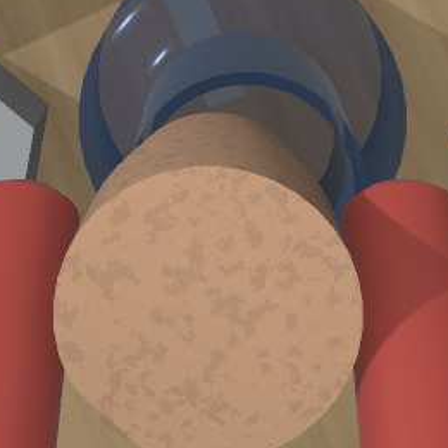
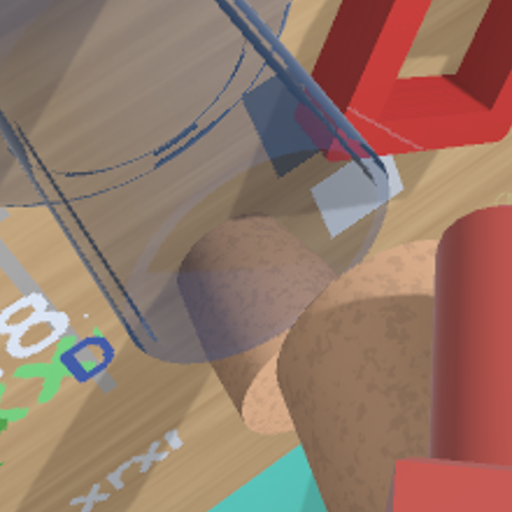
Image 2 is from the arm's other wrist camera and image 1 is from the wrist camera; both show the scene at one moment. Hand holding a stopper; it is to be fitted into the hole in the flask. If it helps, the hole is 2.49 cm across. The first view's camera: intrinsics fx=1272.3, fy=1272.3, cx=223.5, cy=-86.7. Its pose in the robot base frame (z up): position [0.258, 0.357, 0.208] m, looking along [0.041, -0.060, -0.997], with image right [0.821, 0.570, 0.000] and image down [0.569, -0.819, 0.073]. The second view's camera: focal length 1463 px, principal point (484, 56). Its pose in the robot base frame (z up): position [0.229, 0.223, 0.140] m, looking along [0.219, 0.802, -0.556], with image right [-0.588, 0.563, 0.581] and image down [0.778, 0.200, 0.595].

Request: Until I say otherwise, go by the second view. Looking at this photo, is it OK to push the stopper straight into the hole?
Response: Not yet. Move the stopper 4.2 mm to the left and 2.0 mm away from the viewer. Then push it straight in.
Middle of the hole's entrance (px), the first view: (246, 191)
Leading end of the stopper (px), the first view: (213, 204)
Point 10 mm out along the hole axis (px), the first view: (248, 218)
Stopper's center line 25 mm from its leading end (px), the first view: (208, 305)
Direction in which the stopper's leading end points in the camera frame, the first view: [0.01, -0.12, 0.99]
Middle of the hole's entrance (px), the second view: (263, 253)
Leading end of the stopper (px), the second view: (377, 324)
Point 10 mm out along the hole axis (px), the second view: (319, 329)
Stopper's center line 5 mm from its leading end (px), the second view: (407, 366)
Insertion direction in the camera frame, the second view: [-0.58, -0.59, 0.56]
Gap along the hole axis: 14.4 mm
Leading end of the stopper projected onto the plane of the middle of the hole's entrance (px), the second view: (293, 215)
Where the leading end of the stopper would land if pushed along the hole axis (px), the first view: (214, 166)
